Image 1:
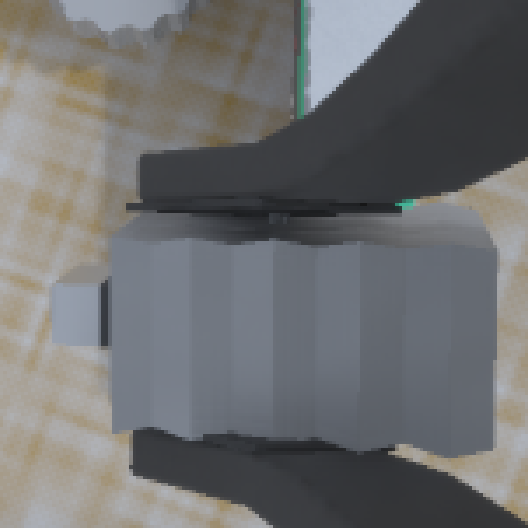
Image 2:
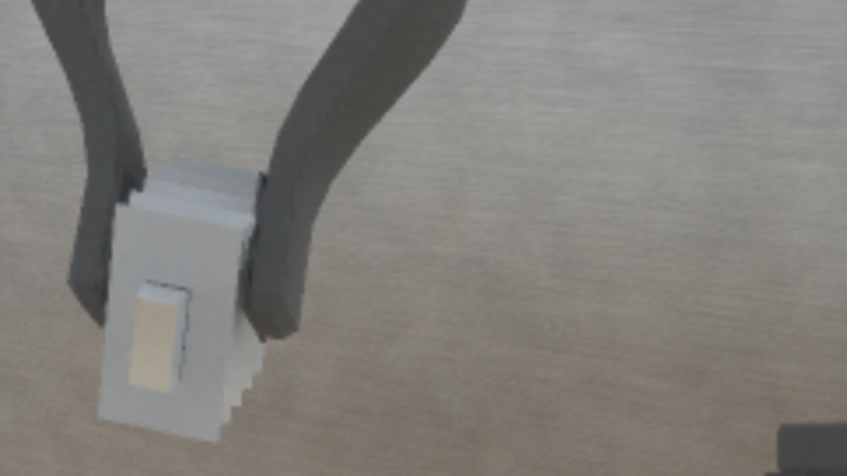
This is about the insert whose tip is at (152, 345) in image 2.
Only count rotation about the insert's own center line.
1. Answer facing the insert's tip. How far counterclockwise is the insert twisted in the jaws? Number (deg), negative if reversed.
-9
